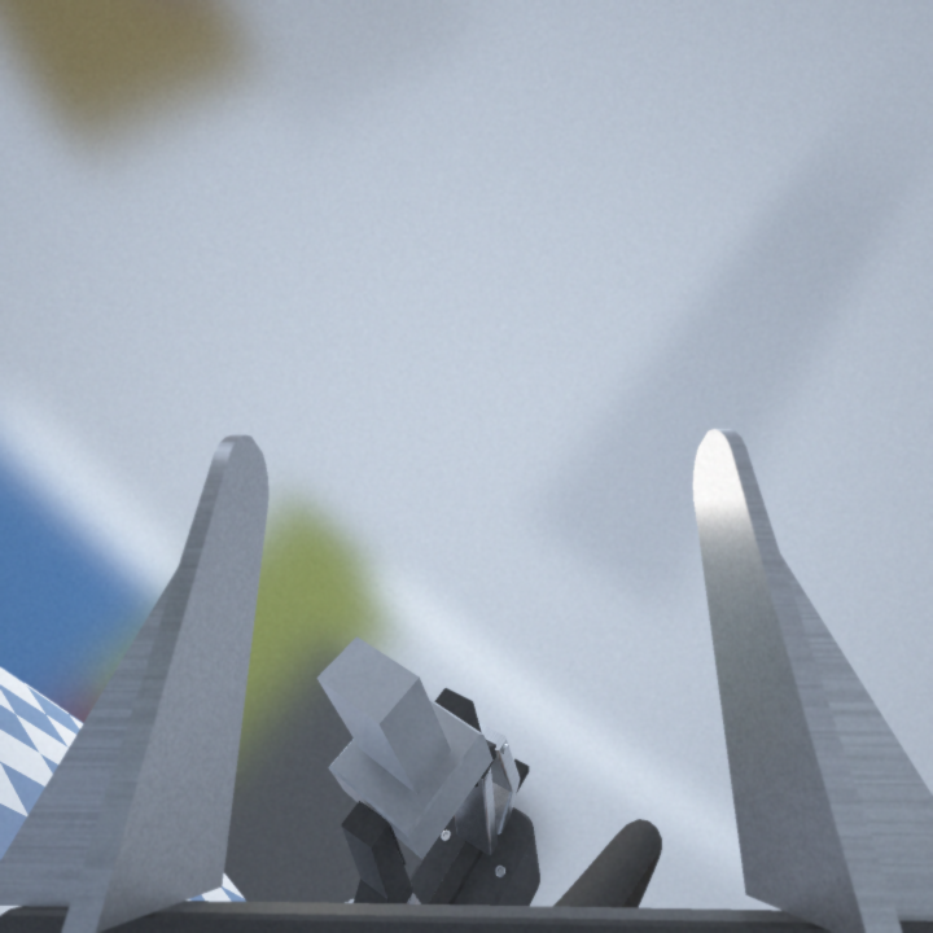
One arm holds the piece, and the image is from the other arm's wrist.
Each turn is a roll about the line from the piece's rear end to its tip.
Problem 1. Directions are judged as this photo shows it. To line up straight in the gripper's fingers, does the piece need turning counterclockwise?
yes

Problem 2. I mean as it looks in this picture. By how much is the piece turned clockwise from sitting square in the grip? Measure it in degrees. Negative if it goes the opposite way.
6

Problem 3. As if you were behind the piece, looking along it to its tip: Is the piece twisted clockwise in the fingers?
no

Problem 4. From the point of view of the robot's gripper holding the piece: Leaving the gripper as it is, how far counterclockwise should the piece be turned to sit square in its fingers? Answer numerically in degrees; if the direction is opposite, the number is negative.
-6
